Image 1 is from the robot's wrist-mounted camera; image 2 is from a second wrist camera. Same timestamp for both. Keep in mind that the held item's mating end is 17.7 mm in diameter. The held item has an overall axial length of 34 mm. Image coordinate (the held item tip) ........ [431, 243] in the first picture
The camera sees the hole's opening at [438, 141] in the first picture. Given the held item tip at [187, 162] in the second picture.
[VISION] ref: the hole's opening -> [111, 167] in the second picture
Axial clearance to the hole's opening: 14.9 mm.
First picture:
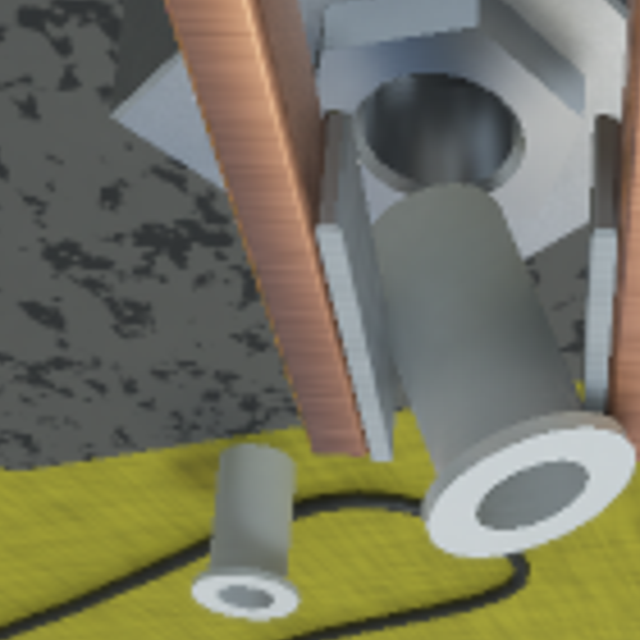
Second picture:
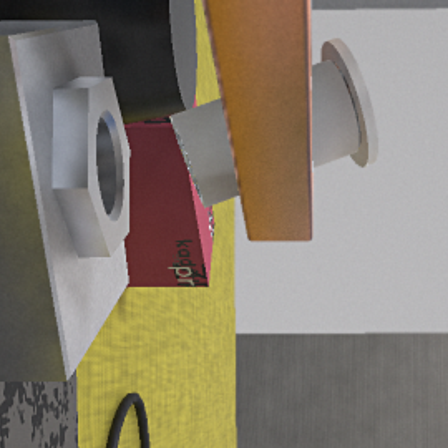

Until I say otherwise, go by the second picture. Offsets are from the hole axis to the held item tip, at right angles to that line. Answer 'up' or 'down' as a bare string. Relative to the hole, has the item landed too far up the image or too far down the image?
up
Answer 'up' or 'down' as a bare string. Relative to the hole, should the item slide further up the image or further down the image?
down
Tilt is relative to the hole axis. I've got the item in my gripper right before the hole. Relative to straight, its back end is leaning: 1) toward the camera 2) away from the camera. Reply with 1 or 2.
2
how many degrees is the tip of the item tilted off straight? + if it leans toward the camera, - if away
+11°
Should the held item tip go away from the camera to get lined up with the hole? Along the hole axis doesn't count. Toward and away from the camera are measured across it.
yes
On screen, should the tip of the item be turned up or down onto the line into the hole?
up
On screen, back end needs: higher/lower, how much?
Lower, 19°
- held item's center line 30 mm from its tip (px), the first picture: [520, 465]
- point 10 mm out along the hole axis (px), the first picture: [434, 214]
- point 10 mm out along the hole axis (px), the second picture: [163, 166]
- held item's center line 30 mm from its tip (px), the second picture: [334, 109]
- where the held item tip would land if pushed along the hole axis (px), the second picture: [109, 163]
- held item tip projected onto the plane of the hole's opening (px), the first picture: [437, 133]
